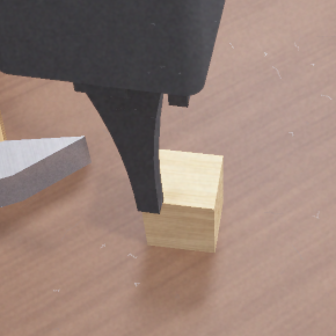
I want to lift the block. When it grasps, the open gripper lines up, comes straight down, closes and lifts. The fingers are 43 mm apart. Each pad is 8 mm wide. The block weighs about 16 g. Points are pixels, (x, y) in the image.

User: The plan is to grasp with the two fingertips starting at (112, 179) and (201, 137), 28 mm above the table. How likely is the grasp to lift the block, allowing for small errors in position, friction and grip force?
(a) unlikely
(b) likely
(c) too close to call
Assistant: a
